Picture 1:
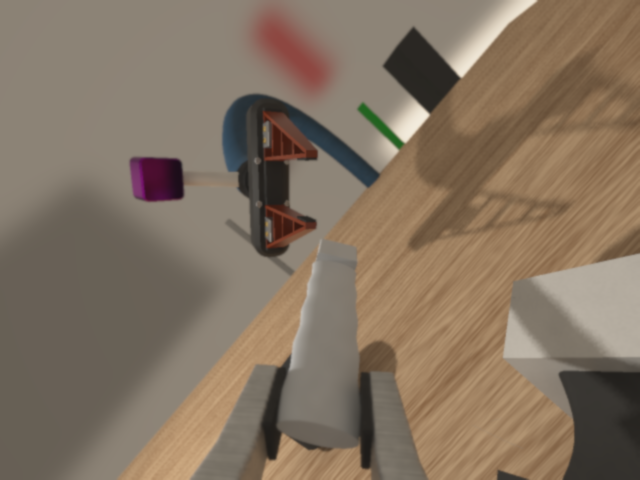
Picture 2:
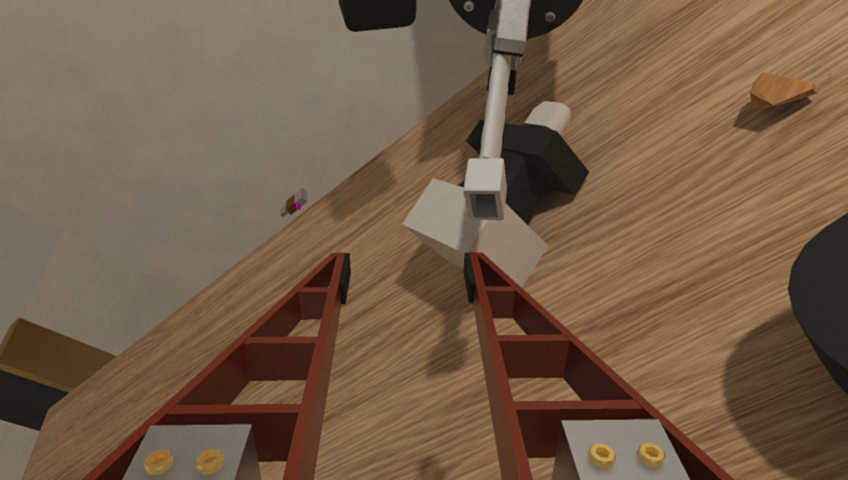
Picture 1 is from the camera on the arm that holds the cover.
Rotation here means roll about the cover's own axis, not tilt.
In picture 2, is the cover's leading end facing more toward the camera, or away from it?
Toward

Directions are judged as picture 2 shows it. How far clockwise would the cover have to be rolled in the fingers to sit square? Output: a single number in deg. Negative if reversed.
+13

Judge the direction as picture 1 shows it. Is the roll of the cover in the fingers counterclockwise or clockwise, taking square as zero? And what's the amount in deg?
Clockwise, 13°

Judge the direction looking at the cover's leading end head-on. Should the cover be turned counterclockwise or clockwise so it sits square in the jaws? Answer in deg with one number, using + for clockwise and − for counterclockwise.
+13
